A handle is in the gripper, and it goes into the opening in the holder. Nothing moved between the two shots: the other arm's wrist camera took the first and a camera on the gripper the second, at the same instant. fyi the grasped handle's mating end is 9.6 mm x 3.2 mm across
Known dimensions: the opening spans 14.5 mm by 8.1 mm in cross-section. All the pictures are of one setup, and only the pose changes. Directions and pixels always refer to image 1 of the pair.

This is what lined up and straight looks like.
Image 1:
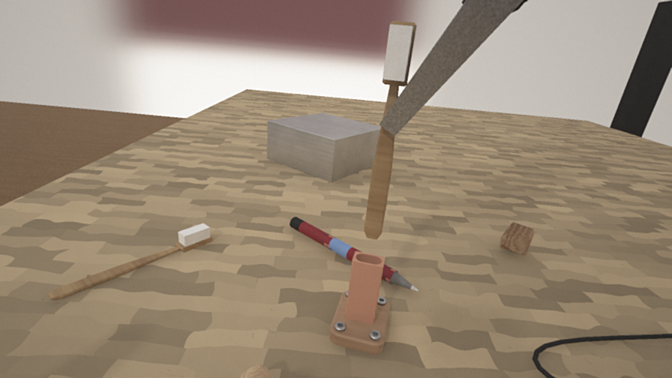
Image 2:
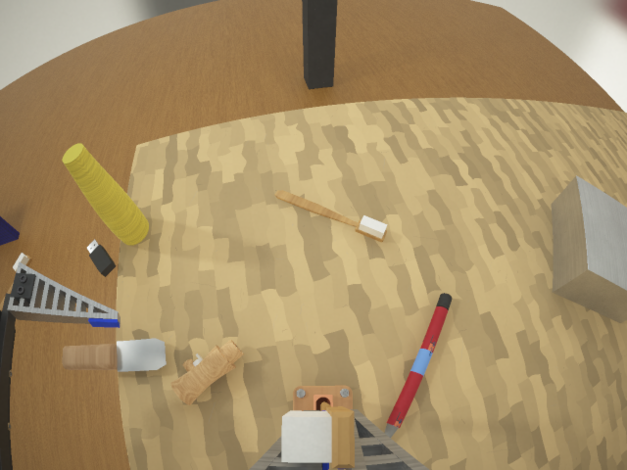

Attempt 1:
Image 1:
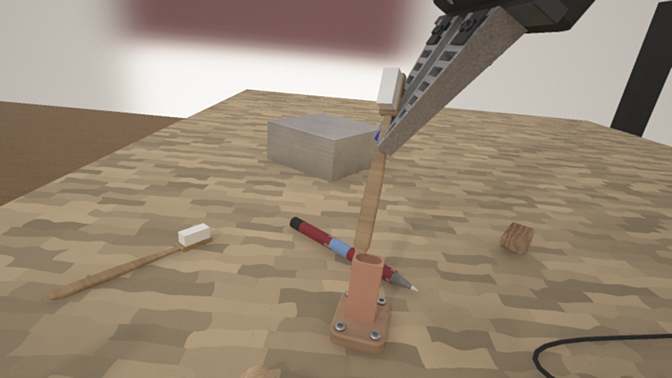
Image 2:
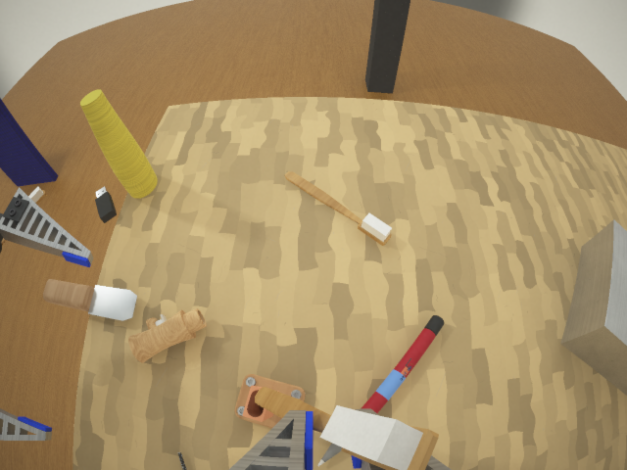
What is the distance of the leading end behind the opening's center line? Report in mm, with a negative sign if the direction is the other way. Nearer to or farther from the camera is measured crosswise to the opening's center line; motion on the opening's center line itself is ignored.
+0.5

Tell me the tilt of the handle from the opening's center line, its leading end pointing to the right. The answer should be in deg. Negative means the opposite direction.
-4

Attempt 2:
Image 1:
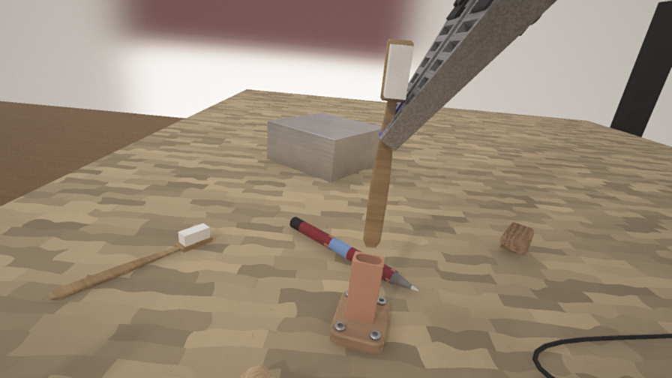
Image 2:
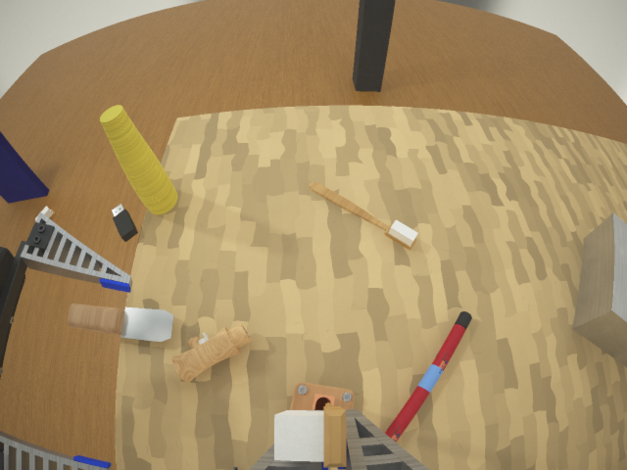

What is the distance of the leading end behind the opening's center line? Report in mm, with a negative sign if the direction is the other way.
+2.8

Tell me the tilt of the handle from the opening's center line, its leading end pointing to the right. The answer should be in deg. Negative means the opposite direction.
0
